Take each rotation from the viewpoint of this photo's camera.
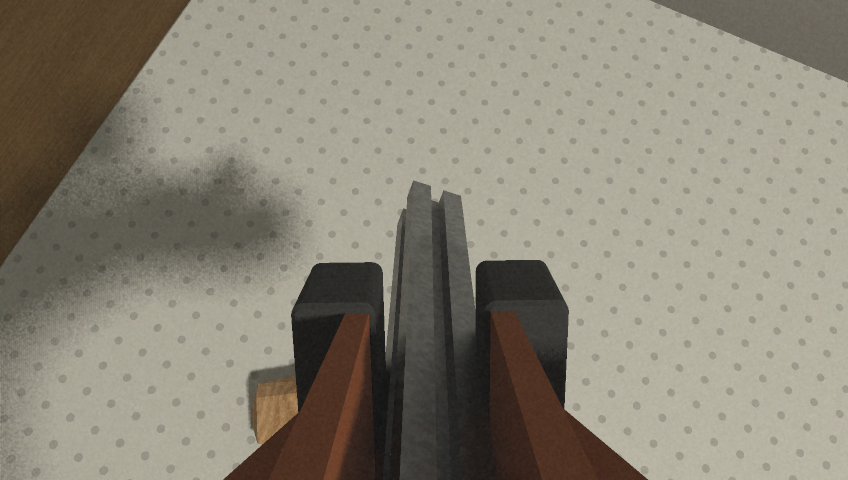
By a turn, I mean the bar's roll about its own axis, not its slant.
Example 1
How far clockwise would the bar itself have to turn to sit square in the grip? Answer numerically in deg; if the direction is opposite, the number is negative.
-20
